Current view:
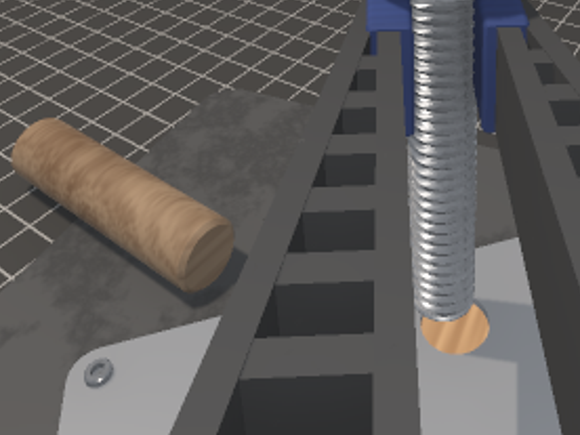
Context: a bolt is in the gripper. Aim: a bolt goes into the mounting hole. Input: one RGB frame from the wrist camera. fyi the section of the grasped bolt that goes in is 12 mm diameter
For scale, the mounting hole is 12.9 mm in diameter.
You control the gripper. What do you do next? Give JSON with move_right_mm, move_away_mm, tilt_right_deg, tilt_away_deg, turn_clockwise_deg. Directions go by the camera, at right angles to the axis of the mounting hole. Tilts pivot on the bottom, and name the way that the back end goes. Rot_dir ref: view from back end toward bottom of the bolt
{"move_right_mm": 2.1, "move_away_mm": -0.1, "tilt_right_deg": -1, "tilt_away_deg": -1, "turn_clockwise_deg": 0}

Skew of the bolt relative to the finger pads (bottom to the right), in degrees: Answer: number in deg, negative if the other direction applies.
0

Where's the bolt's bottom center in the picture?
(442, 295)

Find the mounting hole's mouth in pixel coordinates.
(454, 321)

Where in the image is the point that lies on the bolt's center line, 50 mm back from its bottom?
(441, 58)

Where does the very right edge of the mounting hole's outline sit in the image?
(489, 322)

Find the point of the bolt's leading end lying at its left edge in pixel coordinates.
(411, 295)

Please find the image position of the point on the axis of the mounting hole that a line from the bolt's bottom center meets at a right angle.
(454, 296)

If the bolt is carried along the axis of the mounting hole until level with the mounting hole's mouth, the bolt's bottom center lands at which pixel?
(443, 321)
